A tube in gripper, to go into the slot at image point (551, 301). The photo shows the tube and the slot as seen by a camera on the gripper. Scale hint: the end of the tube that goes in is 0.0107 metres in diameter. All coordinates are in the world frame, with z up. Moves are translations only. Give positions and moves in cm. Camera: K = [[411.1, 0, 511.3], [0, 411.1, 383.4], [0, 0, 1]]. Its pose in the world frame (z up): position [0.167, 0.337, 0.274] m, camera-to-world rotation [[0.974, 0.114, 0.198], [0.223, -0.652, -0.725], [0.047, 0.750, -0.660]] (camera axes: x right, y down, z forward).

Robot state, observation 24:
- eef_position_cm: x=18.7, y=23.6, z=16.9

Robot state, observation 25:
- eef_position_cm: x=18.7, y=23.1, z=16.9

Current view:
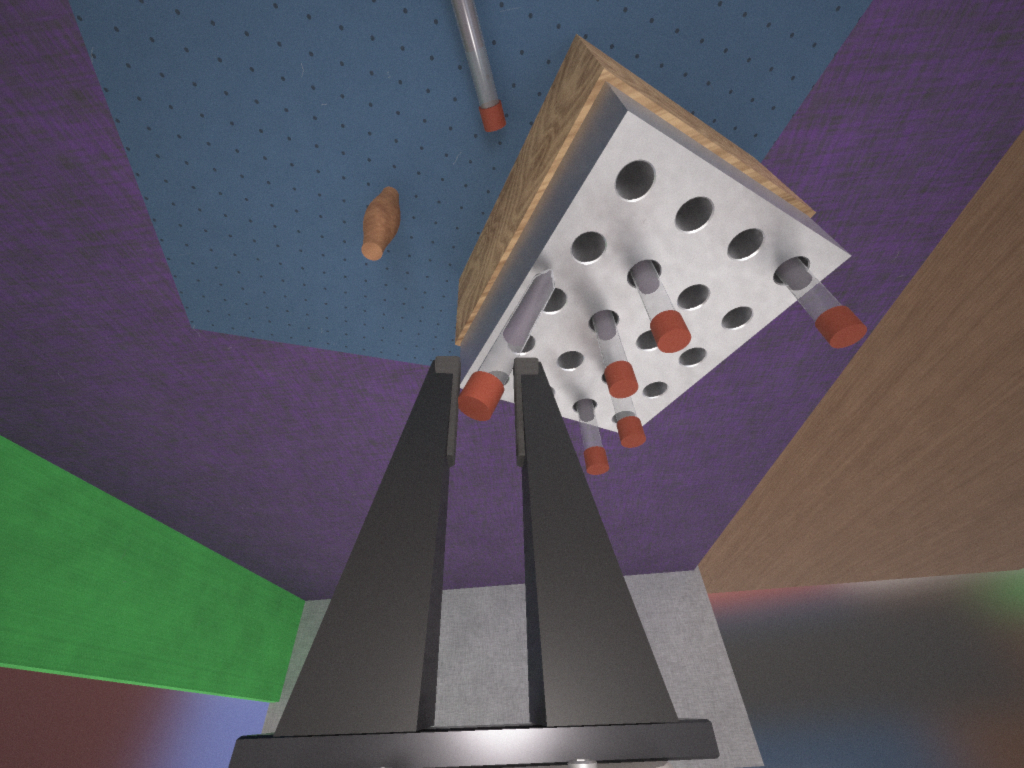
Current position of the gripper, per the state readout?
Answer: x=18.7, y=23.1, z=16.9

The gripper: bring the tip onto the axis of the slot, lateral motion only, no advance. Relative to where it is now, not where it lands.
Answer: x=0.6, y=-1.7, z=0.0
